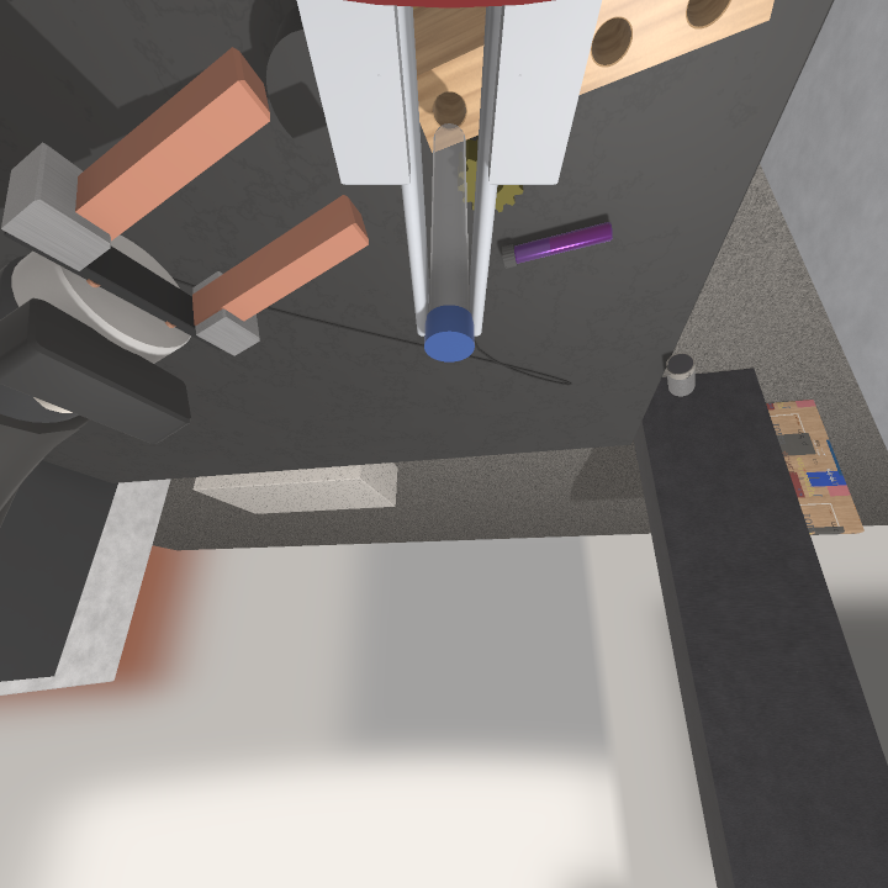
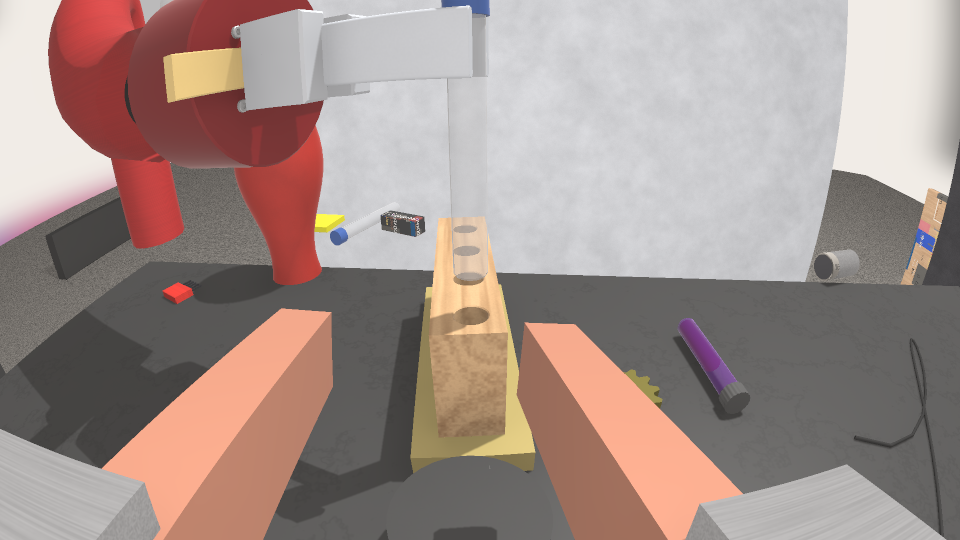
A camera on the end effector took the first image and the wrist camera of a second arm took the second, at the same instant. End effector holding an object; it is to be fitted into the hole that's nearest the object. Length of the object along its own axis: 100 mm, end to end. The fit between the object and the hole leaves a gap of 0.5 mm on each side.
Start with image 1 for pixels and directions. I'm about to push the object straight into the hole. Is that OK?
Yes. It's lined up and straight, so slide it straight in.
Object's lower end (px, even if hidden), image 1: (449, 139)
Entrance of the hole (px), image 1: (449, 111)
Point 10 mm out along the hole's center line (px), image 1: (449, 126)
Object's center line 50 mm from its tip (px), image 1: (449, 229)
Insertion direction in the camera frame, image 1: [0.00, -0.92, 0.40]
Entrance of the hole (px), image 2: (471, 314)
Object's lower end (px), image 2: (470, 273)
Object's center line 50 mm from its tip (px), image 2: (467, 137)
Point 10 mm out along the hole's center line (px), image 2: (470, 292)
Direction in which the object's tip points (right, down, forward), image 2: [0.01, 0.90, 0.43]
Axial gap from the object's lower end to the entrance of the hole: 17.8 mm
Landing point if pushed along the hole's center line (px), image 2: (471, 315)
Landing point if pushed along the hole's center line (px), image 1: (449, 112)
